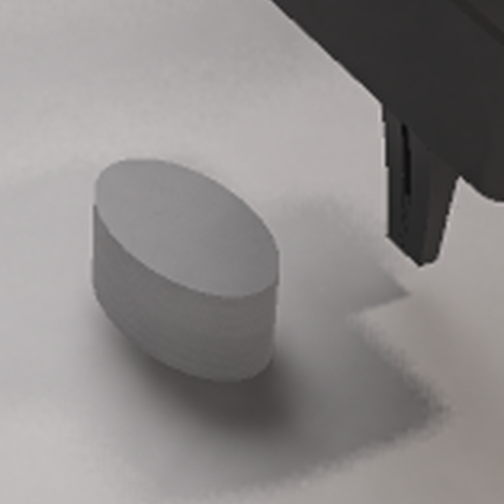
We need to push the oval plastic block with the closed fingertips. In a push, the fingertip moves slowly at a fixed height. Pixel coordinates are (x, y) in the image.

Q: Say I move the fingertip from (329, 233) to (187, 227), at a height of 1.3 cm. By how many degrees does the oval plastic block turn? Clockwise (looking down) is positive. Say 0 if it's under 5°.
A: -18

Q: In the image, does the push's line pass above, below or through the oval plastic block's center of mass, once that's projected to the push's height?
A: Above it

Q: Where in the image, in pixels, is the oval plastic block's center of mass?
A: (183, 268)
